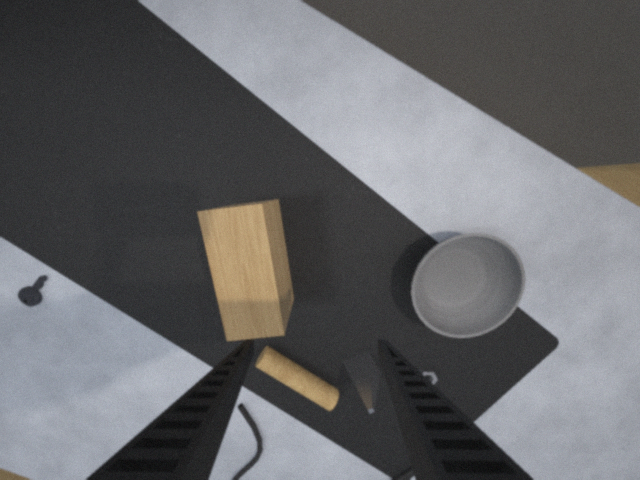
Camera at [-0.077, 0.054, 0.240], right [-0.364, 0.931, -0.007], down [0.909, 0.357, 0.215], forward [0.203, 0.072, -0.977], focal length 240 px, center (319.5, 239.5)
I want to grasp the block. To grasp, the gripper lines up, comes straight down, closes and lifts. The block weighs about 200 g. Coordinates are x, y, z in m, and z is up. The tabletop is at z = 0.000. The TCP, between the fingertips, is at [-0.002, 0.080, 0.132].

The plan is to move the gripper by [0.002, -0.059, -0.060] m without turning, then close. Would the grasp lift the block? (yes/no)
no

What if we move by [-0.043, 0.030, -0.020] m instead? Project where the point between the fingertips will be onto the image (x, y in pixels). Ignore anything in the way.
[393, 277]

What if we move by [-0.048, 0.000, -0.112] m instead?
[337, 224]

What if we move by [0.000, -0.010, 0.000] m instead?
[296, 338]

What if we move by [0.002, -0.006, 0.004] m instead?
[302, 350]

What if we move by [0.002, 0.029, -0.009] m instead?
[362, 355]

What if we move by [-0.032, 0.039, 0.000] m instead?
[412, 318]

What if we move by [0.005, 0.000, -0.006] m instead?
[312, 344]

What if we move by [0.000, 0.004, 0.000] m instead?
[323, 348]
